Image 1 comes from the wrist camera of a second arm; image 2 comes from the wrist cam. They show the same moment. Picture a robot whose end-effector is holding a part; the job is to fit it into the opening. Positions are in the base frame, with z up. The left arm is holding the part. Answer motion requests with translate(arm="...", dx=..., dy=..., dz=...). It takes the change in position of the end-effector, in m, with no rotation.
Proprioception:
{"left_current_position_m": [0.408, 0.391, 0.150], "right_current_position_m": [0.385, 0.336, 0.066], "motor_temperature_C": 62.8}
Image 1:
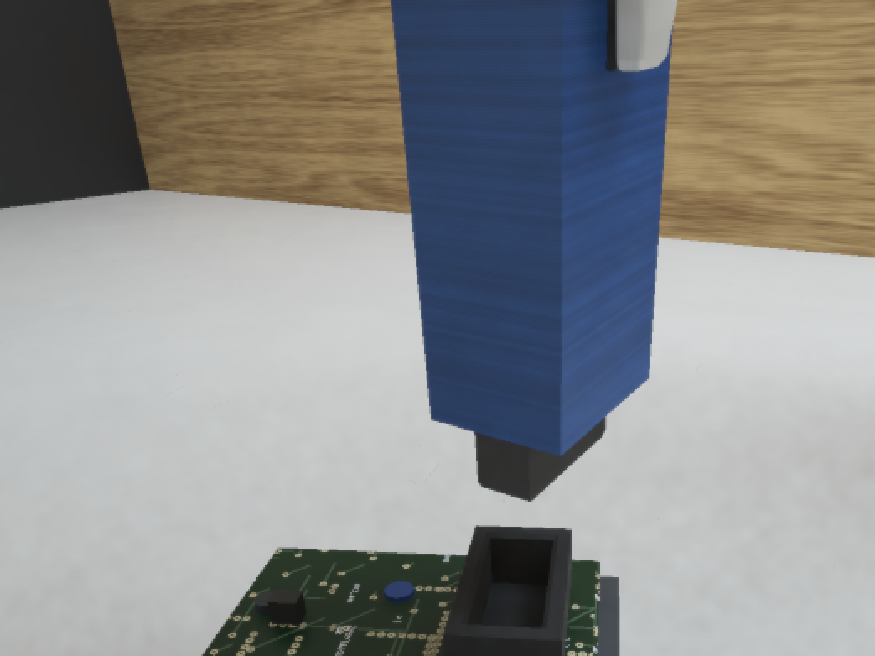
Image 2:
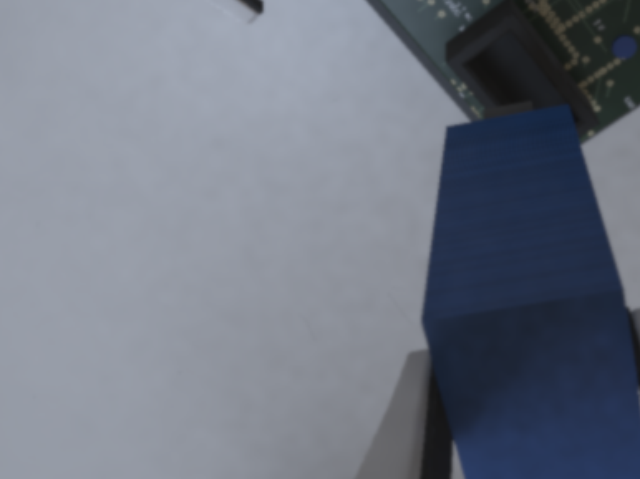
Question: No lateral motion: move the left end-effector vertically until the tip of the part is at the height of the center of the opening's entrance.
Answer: translate(arm="left", dx=0.000, dy=0.000, dz=-0.026)
